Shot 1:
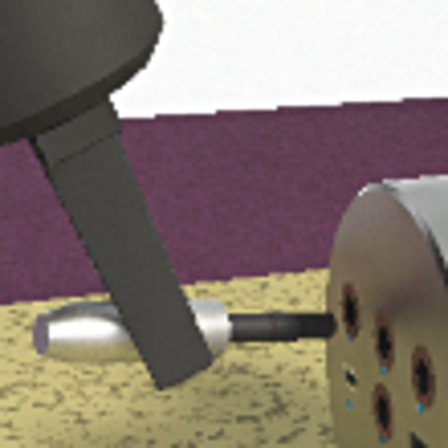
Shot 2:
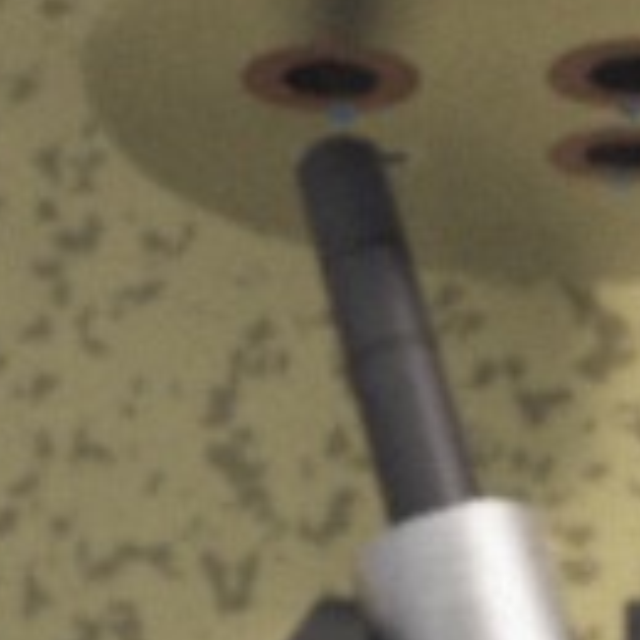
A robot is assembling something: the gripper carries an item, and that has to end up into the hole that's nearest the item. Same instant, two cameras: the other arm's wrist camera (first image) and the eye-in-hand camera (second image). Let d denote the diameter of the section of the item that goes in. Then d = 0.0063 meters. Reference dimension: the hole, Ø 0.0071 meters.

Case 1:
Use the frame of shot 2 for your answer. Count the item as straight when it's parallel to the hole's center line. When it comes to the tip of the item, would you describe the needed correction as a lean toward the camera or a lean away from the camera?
Toward
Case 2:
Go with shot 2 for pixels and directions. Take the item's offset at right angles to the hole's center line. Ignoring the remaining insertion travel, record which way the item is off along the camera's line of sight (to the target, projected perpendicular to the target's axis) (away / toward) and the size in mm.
Away, 3 mm
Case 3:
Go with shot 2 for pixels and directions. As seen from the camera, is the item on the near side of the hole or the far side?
far
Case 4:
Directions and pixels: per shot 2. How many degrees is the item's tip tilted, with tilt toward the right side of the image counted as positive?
-14°
